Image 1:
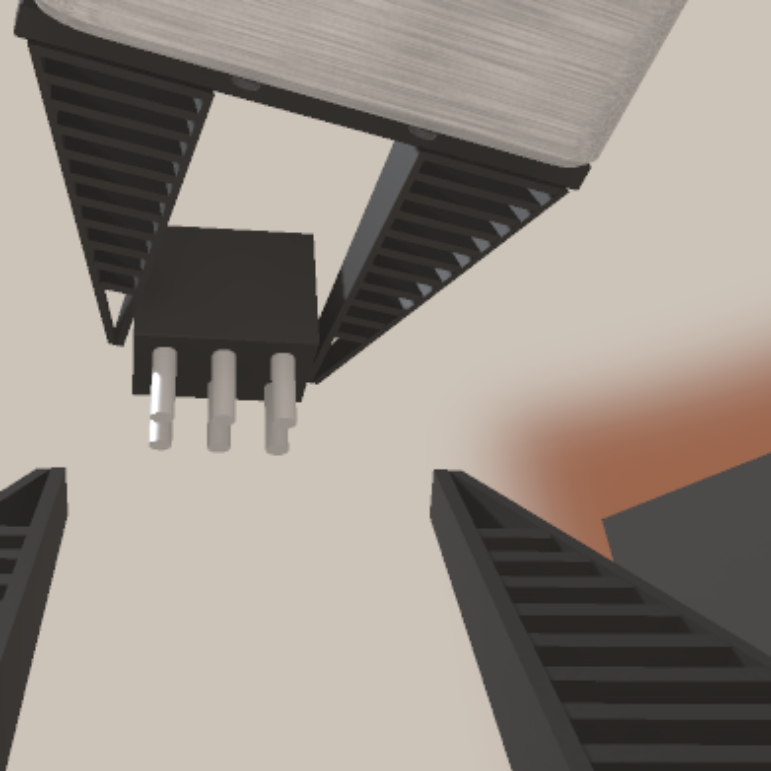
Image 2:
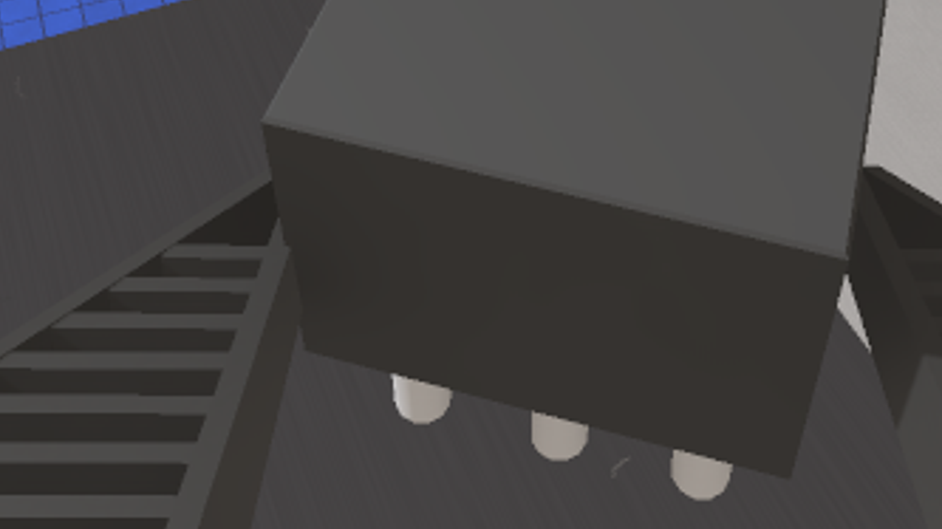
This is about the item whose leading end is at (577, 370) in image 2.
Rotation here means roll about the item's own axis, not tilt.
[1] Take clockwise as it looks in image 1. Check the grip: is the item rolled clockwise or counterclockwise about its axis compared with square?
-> counterclockwise
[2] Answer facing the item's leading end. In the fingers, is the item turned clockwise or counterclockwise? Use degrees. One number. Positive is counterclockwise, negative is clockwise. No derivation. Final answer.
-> 15.6
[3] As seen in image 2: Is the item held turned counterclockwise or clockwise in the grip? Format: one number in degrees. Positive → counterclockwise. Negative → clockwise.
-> -15.6
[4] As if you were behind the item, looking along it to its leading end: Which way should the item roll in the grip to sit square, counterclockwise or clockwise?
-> counterclockwise
